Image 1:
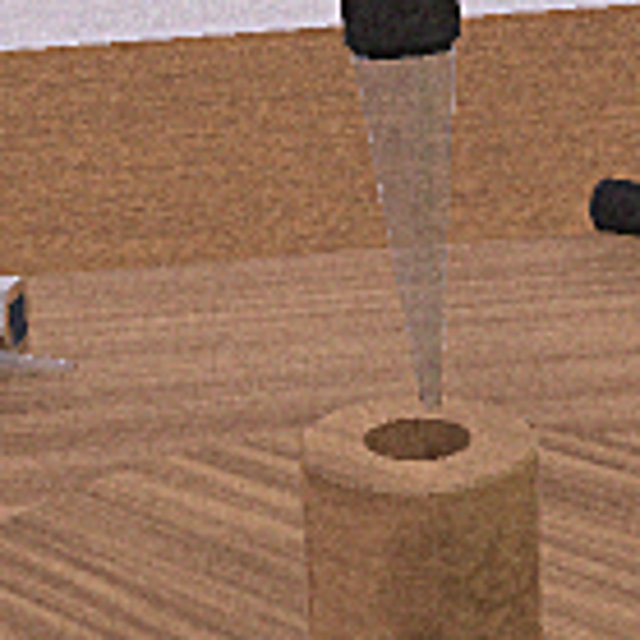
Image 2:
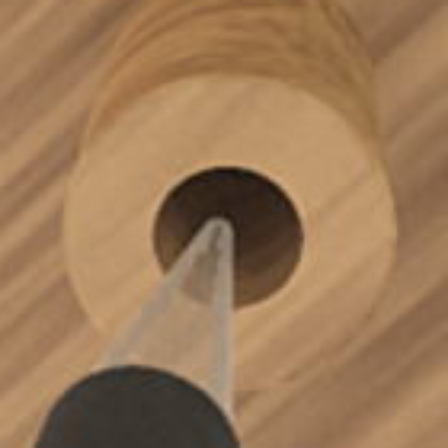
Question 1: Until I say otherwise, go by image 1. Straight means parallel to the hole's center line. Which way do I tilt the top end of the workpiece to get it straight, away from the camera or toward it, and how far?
Toward the camera, 5 degrees

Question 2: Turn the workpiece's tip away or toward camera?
away

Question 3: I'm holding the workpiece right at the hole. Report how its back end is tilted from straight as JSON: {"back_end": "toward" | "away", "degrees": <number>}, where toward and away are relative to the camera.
{"back_end": "away", "degrees": 5}

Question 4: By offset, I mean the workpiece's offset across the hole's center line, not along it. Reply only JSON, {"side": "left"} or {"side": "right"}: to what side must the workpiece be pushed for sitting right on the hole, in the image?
{"side": "left"}

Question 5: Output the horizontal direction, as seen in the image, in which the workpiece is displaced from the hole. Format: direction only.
right

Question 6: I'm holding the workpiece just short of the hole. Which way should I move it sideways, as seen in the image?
Left.

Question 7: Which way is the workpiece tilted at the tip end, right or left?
Right

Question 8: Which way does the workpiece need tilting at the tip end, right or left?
Left

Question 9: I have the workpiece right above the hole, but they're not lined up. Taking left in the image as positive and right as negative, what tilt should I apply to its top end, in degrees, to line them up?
-2°

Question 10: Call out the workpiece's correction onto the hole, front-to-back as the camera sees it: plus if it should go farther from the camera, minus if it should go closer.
-1 mm

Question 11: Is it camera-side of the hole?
No.

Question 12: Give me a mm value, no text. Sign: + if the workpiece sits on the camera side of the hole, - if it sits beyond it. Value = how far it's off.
-1
